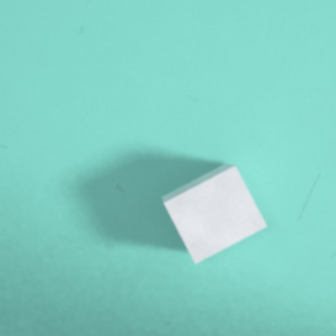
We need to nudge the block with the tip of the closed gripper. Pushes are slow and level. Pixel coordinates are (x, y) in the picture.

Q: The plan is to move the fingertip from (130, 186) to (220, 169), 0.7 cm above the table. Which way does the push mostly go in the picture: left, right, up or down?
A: right

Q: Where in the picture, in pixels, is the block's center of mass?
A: (211, 211)

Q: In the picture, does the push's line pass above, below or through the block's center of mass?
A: Above it

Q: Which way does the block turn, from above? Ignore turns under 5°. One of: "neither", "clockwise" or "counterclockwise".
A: clockwise
